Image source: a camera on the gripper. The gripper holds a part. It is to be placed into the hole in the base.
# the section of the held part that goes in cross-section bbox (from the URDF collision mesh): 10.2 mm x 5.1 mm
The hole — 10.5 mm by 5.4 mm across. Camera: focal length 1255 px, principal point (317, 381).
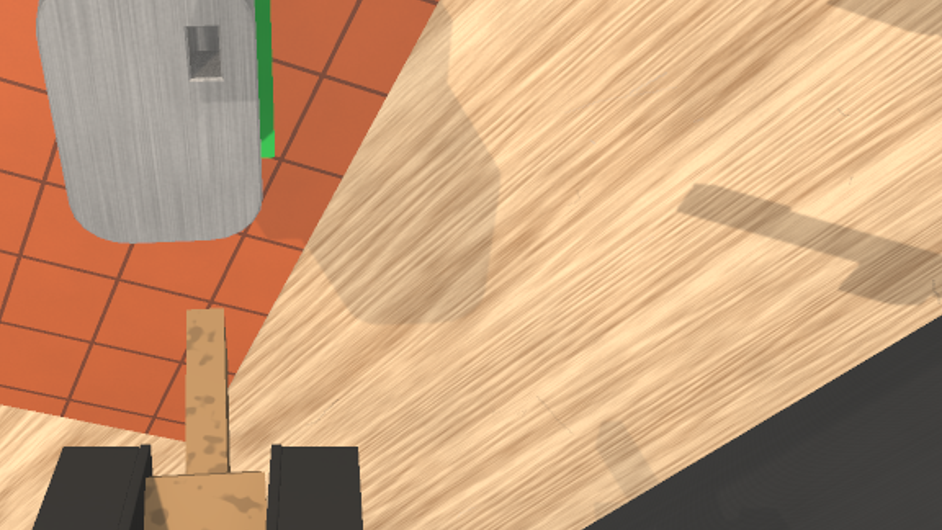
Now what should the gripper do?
It's lined up and straight, so slide it straight in.
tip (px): (207, 334)
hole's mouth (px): (204, 54)
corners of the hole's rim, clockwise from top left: (186, 28), (218, 27), (221, 78), (191, 79)
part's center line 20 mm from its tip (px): (208, 447)
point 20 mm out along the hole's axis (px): (205, 125)
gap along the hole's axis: 67.2 mm
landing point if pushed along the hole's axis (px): (204, 53)
